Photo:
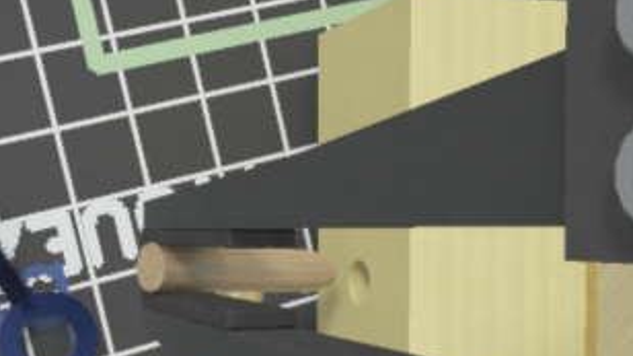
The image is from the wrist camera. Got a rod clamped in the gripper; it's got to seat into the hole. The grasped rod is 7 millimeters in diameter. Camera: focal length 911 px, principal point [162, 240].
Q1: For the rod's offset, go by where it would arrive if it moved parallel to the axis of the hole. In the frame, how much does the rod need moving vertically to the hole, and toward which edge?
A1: 1.9 mm, toward the bottom edge
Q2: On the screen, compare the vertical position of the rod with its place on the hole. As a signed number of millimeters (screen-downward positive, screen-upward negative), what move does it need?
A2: +1.9 mm
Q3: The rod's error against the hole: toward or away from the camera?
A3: Away
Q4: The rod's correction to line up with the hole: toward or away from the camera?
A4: Toward
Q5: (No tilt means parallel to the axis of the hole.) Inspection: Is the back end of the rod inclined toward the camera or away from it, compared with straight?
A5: The back end is inclined 22° toward the camera.
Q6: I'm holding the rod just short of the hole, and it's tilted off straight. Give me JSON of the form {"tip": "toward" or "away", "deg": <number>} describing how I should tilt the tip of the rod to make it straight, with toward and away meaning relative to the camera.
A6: {"tip": "toward", "deg": 22}
